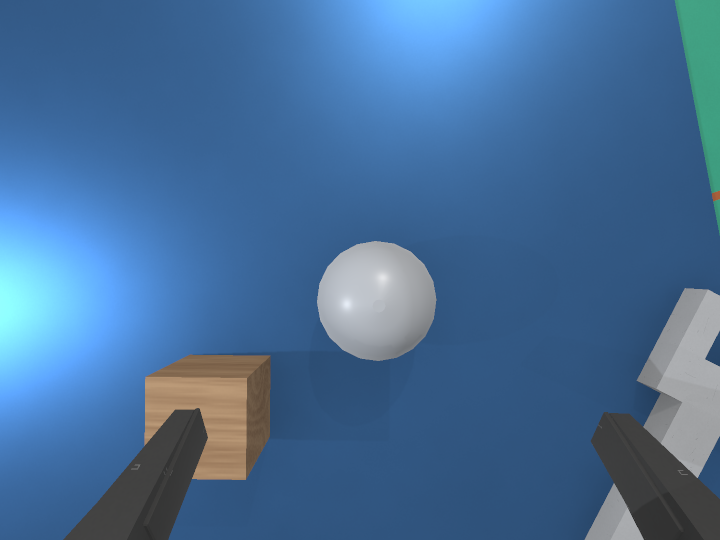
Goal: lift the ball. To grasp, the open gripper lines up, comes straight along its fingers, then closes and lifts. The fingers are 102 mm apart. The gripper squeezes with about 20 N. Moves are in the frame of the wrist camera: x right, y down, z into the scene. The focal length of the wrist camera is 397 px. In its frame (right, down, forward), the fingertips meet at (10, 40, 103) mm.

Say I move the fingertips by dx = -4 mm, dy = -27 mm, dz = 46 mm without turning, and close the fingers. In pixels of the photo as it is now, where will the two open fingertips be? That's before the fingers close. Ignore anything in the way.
(241, 304) and (512, 306)

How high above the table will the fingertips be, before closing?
29 mm

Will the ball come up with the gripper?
Yes.
